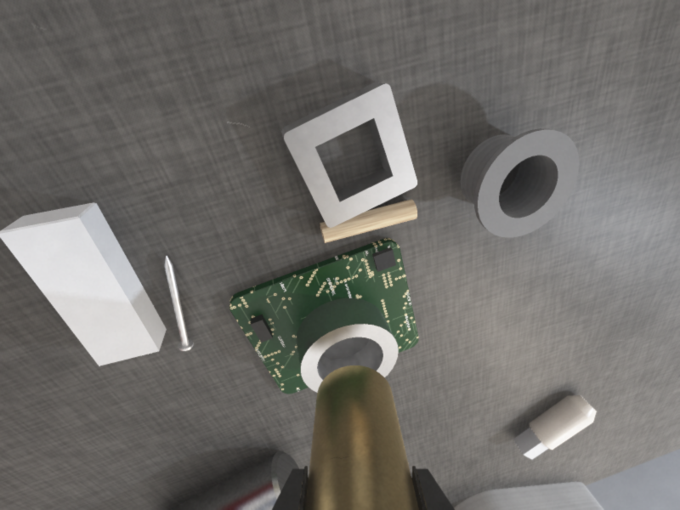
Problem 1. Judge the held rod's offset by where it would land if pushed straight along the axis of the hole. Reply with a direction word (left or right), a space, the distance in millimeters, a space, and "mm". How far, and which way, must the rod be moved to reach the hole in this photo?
right 3 mm
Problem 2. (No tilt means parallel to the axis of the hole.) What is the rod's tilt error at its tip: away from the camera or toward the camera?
The tip is off by 18° away from the camera.
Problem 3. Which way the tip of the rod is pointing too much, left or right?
It points too much to the right.
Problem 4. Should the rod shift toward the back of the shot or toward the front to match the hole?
Toward the back
